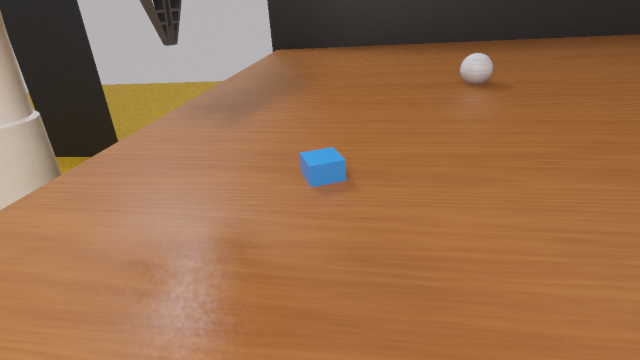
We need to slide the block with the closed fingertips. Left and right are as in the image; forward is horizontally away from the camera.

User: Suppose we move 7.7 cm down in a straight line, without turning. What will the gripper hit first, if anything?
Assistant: Nothing
